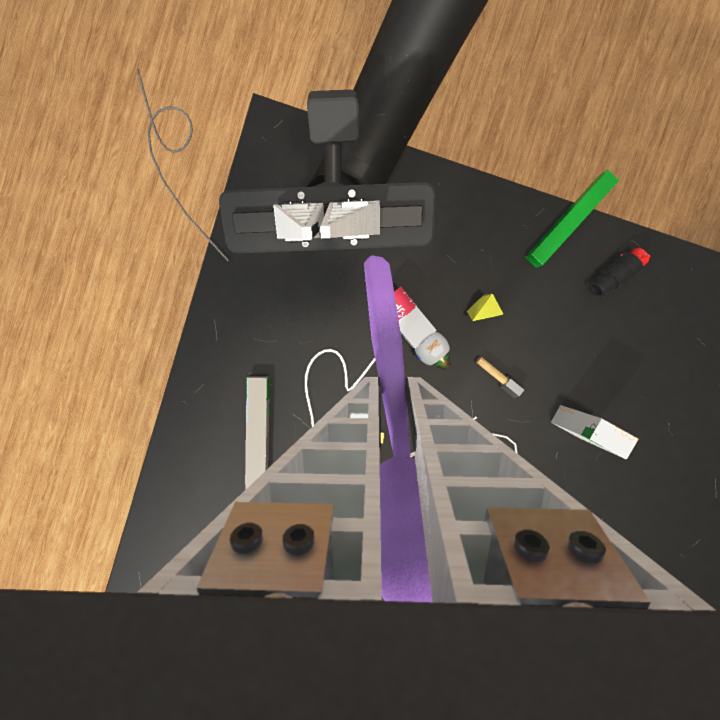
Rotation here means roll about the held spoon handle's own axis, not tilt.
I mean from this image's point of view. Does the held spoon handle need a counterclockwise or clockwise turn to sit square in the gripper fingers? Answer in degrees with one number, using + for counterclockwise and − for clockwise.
16

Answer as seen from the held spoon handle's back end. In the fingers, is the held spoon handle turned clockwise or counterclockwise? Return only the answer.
clockwise

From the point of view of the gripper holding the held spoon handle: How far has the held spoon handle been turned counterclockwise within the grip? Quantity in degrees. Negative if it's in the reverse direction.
-16

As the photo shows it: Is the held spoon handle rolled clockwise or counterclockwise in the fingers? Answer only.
clockwise
